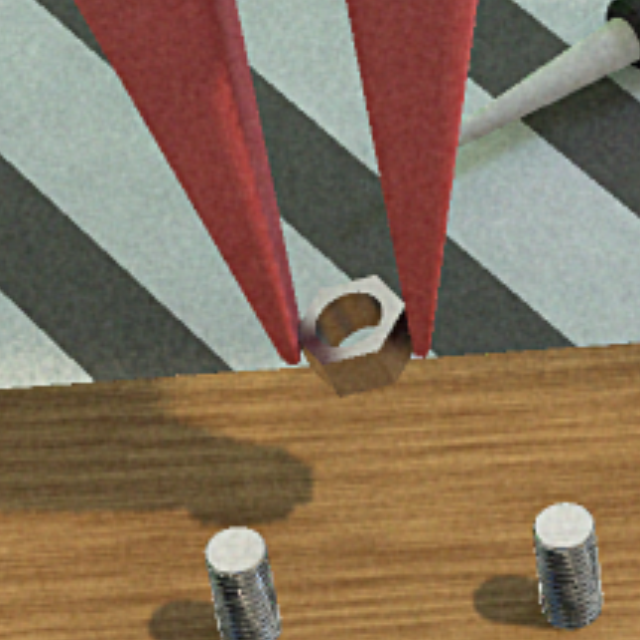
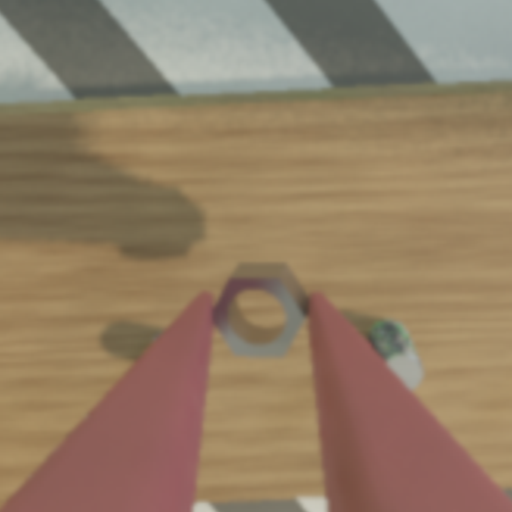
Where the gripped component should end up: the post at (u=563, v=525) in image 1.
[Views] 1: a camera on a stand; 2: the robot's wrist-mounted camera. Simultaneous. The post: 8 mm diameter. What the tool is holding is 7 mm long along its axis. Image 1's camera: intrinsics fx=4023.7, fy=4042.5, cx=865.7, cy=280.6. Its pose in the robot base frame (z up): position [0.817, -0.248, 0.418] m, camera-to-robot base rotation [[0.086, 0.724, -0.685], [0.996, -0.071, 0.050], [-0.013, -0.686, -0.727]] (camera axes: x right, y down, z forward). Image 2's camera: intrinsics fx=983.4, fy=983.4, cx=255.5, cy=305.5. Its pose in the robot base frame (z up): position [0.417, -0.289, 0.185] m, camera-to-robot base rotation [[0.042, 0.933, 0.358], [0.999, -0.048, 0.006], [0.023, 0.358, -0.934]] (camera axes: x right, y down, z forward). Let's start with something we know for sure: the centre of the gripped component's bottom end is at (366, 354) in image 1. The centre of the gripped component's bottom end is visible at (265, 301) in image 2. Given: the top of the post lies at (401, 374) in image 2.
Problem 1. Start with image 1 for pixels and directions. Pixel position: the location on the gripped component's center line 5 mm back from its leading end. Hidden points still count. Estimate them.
(353, 328)
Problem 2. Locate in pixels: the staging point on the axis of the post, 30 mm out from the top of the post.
(547, 364)
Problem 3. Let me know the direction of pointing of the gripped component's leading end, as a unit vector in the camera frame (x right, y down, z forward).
[0.24, 0.64, 0.73]
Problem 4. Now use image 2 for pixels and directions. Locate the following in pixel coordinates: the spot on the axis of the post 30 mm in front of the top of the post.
(434, 461)
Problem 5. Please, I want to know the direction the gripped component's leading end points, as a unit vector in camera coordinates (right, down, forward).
[0.21, -0.37, 0.91]
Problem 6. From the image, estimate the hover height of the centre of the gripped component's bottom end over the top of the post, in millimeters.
13 mm
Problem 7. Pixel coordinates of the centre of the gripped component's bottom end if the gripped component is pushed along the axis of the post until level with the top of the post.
(263, 274)
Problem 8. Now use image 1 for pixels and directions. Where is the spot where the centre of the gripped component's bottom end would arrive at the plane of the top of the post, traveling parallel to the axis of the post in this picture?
(377, 420)
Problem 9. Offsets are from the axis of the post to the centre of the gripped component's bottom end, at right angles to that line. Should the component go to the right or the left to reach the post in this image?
The right
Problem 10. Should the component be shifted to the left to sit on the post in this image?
No
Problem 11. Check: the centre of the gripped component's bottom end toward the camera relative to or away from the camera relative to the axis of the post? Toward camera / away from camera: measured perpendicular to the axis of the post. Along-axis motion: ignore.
Away
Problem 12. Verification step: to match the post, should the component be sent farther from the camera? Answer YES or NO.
NO
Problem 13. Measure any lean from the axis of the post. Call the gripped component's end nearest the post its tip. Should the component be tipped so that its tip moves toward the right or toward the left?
Its tip should move toward the left.
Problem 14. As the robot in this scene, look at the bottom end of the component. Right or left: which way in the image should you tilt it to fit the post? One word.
left
